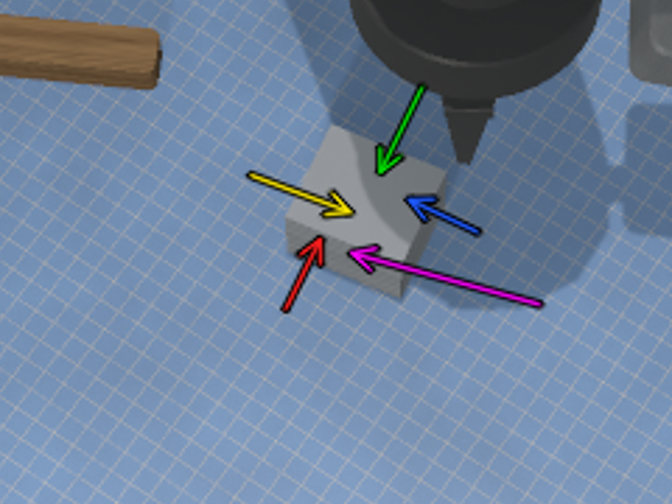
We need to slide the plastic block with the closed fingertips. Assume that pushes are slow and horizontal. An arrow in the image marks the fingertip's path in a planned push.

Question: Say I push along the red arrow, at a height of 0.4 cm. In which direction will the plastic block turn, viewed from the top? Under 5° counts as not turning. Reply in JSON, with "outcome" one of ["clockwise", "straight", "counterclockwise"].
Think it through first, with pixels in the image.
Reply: The push goes from [285, 309] to [320, 239].
In the image, it goes mostly up.
The center of mass is at [366, 211]. Projected to the push's height, it's at [366, 224].
The push's line passes left of the center of mass.
Pushing up, left of the center of mass, turns it clockwise.
Answer: {"outcome": "clockwise"}
